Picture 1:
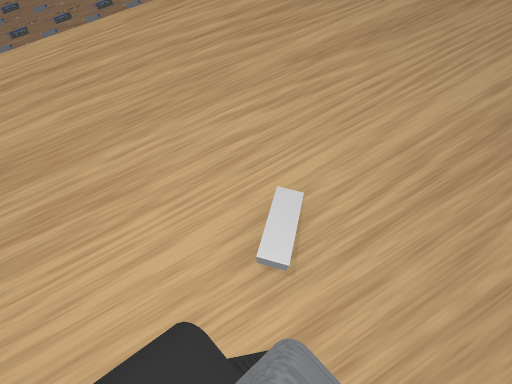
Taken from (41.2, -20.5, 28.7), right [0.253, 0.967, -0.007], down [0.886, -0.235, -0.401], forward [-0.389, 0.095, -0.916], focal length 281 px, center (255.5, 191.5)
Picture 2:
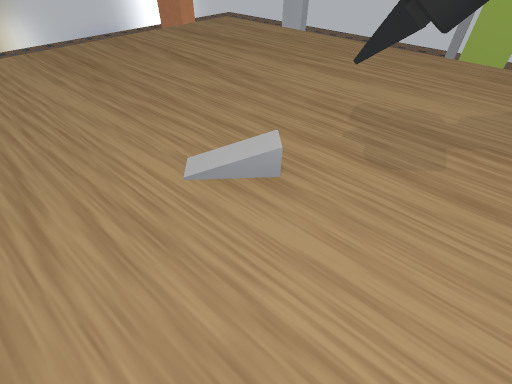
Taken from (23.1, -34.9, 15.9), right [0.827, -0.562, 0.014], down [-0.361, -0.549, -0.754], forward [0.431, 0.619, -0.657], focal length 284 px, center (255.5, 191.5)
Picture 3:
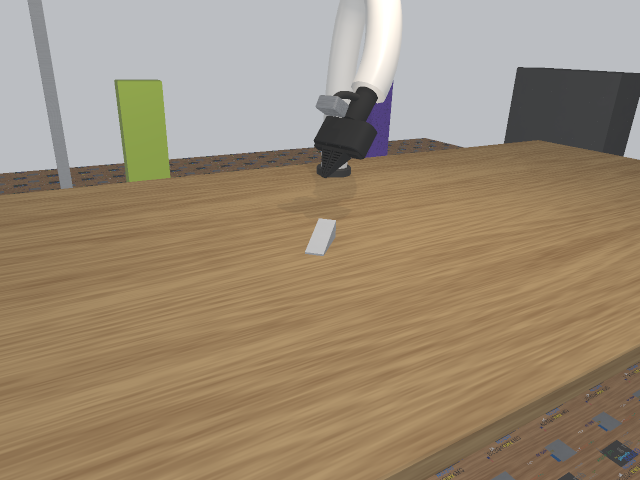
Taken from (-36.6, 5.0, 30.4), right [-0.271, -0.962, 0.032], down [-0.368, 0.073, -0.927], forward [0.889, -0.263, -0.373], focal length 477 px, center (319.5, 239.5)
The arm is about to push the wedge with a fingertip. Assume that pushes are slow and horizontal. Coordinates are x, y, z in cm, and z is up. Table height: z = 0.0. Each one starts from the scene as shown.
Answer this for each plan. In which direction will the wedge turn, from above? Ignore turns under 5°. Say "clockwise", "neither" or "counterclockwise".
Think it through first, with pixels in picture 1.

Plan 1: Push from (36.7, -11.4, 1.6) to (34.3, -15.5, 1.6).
Center of mass: (279, 234)
Path: (336, 239) to (288, 227)
Looking along the push, its line passes 0.8 cm right of the center of mass.
Pushing on the right turns it counterclockwise.
Answer: counterclockwise

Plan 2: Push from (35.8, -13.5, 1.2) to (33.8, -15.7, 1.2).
Center of mass: (279, 234)
Path: (312, 237) to (284, 224)
Looking along the push, its line passes 1.2 cm right of the center of mass.
Pushing on the right turns it counterclockwise.
Answer: counterclockwise

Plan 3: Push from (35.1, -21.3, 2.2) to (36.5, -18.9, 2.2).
Center of mass: (279, 234)
Path: (232, 248) to (261, 256)
Looking along the push, its line passes 2.8 cm right of the center of mass.
Pushing on the right turns it counterclockwise.
Answer: counterclockwise
